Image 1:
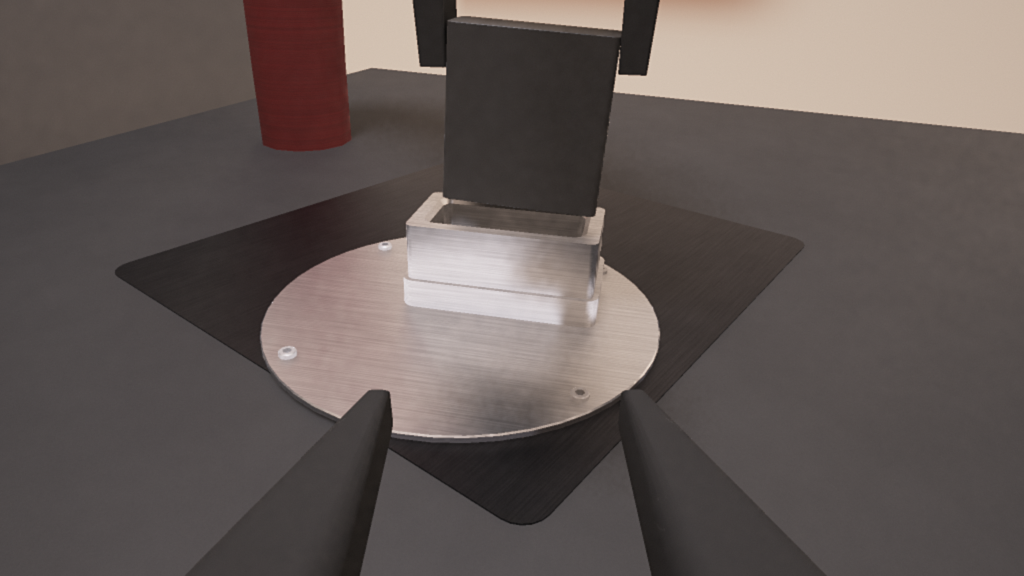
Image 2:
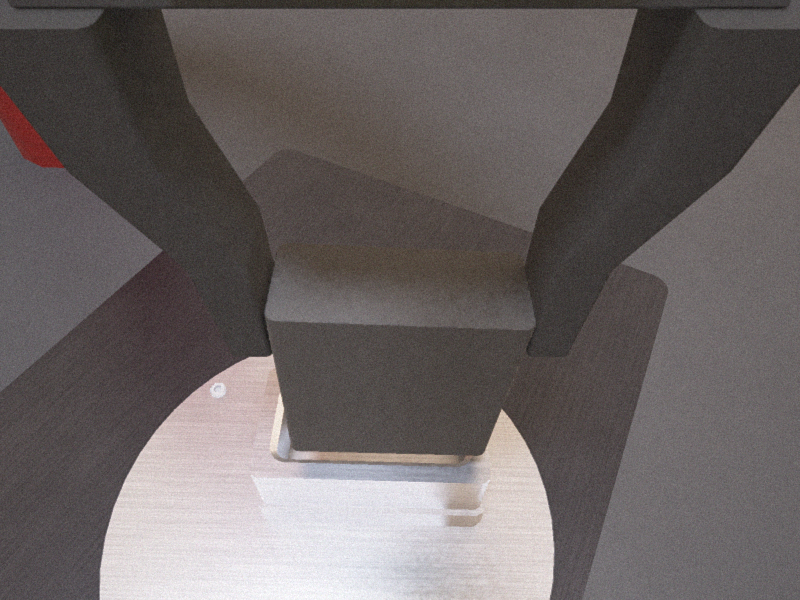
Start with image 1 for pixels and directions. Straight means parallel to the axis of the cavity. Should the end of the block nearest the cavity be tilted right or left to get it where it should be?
right

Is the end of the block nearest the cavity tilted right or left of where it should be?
left

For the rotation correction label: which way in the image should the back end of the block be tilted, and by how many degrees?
Left, 2.5°

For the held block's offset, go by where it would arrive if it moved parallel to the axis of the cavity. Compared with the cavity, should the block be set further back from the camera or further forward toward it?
Further back

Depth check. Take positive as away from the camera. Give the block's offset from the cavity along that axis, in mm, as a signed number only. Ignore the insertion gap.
-4.7

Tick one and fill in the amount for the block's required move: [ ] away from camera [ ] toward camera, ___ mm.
Away from camera, 4.7 mm

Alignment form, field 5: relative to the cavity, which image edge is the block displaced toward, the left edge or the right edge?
Right edge

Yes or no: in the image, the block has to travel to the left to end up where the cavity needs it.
Yes

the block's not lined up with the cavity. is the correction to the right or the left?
to the left
